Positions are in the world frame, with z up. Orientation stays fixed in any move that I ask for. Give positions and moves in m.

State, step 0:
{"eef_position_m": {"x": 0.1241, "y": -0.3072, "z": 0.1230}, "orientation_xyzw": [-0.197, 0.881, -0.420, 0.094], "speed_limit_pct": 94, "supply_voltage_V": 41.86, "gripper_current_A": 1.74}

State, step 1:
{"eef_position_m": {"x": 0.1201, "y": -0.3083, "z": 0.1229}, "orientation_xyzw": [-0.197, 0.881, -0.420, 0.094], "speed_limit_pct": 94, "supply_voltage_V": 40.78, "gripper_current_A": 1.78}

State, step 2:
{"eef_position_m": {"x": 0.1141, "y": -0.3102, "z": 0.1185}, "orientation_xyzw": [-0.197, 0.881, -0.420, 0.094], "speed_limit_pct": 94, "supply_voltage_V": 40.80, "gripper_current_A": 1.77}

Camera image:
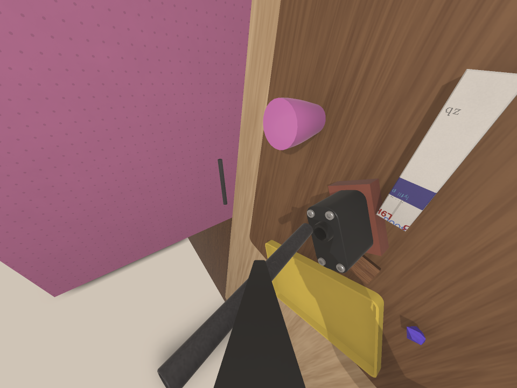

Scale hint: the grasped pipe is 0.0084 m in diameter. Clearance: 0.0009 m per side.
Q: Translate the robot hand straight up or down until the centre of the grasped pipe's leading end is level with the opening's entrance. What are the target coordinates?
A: {"x": 0.1141, "y": -0.3102, "z": 0.1058}
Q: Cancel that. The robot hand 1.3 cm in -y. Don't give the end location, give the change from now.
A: {"x": 0.0000, "y": -0.0130, "z": 0.0000}
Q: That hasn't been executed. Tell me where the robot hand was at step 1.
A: {"x": 0.1201, "y": -0.3083, "z": 0.1229}
